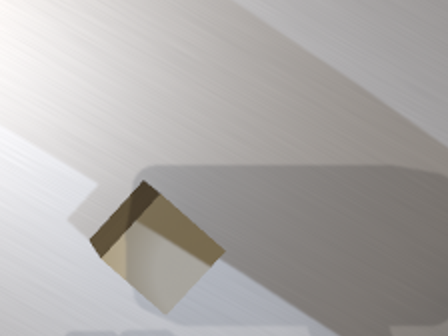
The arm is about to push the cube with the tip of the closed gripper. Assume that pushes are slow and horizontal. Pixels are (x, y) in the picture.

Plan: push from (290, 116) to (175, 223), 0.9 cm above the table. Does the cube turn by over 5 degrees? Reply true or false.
false
